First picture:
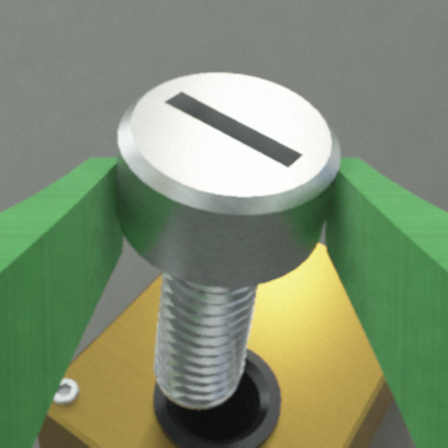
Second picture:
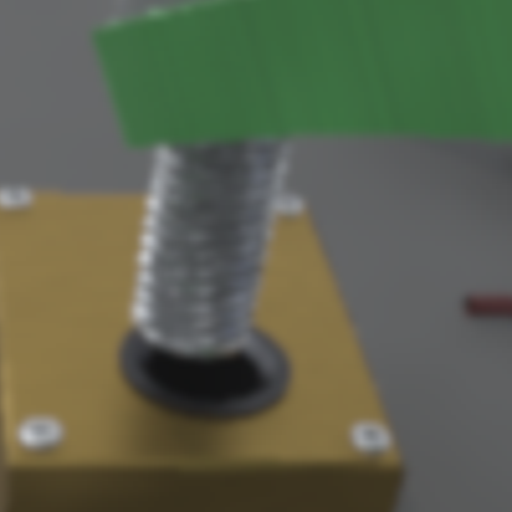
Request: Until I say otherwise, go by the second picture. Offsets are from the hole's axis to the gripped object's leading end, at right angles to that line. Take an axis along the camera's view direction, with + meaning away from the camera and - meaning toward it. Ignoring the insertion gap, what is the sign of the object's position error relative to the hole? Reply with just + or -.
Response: -

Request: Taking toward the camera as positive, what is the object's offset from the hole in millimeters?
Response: 4 mm

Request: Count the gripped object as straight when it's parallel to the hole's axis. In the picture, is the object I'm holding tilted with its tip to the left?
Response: Yes

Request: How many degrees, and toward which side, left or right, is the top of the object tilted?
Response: 2 degrees, right

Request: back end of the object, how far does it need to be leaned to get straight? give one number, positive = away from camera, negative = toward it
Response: -2°

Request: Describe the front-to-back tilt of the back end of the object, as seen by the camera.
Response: Leaning away from the camera

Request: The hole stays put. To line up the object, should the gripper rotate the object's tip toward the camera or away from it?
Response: Rotate the tip 2° away from the camera.

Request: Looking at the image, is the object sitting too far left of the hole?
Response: Yes

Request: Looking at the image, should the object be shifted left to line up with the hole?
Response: No
